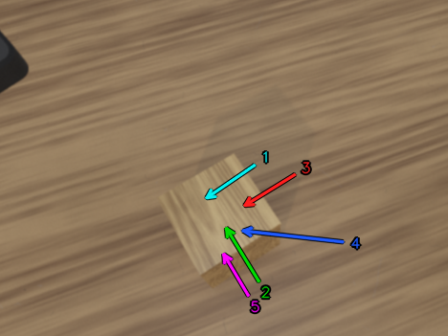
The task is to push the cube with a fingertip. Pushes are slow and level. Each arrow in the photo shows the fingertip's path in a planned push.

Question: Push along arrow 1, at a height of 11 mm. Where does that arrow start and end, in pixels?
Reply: From [254, 165] to [206, 197]

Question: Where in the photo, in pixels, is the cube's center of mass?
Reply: [223, 222]

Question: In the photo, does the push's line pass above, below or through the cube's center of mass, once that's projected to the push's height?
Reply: Above it

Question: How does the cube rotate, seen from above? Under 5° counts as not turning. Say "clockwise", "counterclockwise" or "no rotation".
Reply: counterclockwise
